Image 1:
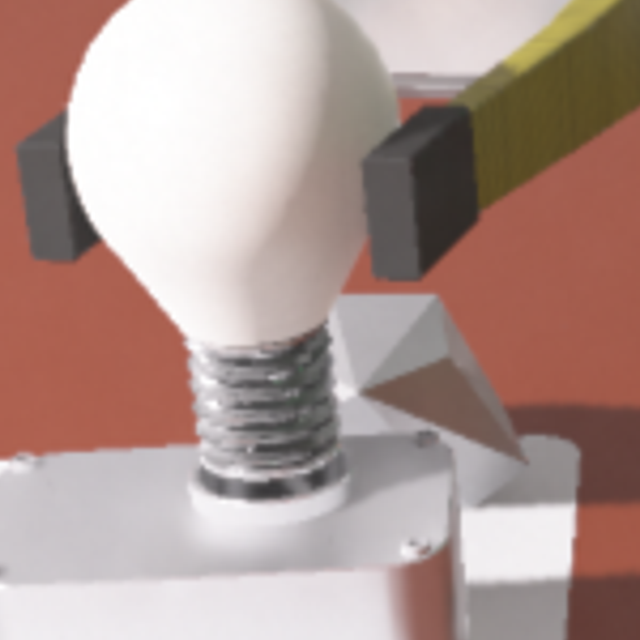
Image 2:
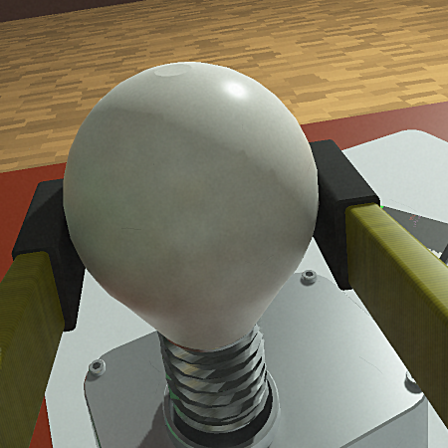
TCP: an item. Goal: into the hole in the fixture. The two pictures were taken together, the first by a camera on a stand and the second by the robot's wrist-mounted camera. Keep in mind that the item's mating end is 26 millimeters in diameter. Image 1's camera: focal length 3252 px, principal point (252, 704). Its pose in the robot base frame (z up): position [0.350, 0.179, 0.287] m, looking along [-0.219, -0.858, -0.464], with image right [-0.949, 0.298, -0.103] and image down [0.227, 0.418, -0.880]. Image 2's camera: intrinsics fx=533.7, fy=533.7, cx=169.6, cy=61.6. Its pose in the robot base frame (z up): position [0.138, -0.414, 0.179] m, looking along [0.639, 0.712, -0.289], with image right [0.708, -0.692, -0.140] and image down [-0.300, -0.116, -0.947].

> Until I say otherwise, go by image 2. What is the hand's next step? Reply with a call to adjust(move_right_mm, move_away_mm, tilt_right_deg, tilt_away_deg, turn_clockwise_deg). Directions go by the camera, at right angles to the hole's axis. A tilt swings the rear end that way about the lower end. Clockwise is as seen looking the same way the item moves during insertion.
adjust(0.0, 0.2, 0, 0, 0)
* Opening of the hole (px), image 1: (272, 467)
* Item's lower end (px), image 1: (271, 453)
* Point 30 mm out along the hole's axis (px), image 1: (255, 310)
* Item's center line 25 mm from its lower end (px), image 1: (256, 322)
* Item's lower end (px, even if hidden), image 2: (218, 389)
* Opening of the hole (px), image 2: (219, 396)
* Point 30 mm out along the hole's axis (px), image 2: (205, 302)
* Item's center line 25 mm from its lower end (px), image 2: (207, 309)
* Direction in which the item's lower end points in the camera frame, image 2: [0.14, 0.95, 0.28]
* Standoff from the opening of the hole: 3 mm
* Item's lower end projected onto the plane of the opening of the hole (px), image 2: (219, 397)
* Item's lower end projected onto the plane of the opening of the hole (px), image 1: (273, 467)
